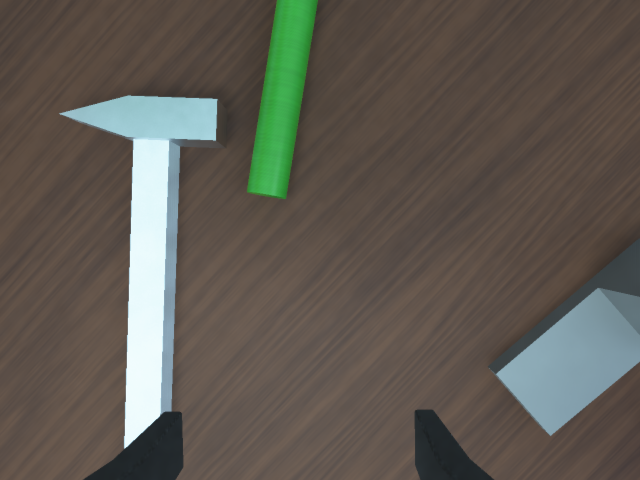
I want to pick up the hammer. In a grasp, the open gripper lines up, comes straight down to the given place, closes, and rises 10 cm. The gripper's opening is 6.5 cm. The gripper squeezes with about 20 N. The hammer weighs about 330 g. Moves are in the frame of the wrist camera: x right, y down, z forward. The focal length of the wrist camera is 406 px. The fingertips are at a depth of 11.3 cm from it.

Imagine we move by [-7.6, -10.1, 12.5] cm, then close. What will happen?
It's held firmly, and lifts cleanly.
